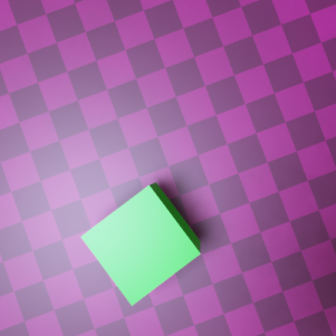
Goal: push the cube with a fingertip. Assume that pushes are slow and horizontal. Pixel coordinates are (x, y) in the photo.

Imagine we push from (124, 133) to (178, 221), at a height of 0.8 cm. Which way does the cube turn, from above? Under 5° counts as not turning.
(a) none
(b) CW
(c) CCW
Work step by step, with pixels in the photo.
In the photo, it goes mostly down.
The center of mass is at (144, 239). Projected to the push's height, it's at (147, 236).
The push's line passes right of the center of mass.
Pushing down, right of the center of mass, turns it clockwise.
Answer: b
